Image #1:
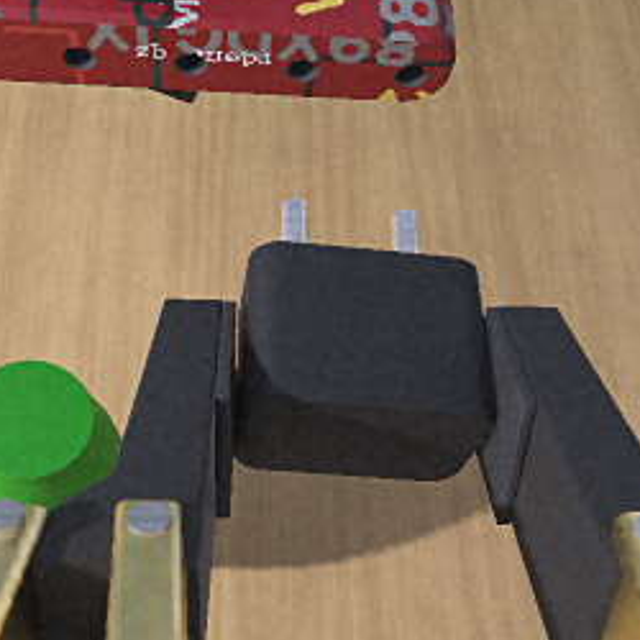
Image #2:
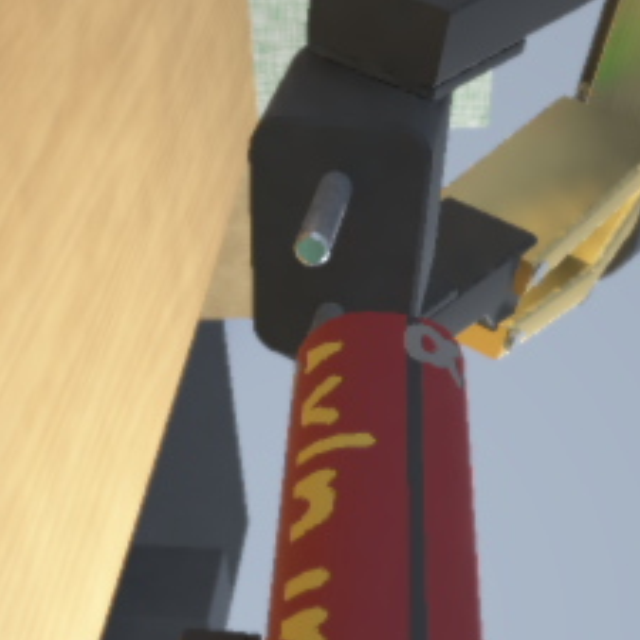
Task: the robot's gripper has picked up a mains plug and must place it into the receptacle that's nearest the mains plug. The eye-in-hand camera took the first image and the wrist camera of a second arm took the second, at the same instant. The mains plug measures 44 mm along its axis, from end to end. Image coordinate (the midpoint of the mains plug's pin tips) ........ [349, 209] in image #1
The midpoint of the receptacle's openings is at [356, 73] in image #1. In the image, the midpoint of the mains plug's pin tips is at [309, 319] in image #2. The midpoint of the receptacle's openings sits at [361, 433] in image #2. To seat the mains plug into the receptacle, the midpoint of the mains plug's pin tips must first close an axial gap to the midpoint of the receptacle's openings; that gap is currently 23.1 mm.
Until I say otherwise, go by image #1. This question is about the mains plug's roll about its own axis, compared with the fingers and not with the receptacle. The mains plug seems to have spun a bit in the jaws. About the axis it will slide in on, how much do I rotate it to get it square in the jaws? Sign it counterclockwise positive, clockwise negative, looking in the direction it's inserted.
7°
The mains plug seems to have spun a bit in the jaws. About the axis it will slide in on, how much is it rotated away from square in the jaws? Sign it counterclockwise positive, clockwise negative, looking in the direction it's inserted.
-7°
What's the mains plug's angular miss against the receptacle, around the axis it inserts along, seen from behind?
3 degrees clockwise
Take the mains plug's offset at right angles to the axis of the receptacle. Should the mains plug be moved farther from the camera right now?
No
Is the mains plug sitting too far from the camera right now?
Yes
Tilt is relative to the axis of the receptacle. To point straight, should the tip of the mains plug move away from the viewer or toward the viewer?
toward
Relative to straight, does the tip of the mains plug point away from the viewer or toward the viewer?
away
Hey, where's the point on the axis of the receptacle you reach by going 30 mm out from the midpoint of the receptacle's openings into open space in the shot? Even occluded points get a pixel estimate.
[362, 222]
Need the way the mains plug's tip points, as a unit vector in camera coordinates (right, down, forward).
[0.02, -0.85, 0.52]
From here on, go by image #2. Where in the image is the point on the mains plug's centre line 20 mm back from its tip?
[337, 243]
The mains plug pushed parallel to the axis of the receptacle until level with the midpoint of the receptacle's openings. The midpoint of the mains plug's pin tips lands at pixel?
[298, 433]
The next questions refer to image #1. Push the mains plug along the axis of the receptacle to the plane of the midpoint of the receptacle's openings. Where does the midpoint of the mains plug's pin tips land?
[346, 100]
